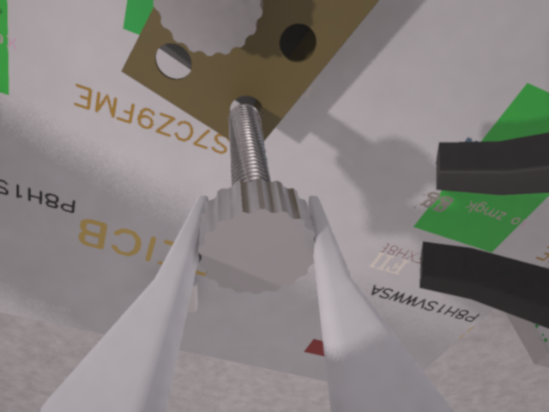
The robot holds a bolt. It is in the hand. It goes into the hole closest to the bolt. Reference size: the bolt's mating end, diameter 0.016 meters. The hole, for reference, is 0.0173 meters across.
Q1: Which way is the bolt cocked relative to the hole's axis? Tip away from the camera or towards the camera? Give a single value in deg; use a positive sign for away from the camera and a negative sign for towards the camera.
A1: -1

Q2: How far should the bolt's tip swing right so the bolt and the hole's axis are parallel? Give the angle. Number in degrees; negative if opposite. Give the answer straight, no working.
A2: 7

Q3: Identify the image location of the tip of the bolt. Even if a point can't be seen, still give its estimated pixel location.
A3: x=244, y=117

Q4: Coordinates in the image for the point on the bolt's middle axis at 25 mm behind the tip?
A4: x=247, y=143

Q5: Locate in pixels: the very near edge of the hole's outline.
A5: x=249, y=95

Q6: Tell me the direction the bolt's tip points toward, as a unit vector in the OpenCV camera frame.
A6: [-0.11, -0.63, 0.77]

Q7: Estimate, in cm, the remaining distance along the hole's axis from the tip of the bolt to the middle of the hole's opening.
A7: 0.6 cm

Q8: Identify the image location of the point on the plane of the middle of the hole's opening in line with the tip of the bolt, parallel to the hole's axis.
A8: x=245, y=112

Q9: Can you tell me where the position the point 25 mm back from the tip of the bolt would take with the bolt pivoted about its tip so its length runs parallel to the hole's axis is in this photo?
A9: x=240, y=141

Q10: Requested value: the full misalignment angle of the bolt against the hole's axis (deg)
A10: 7
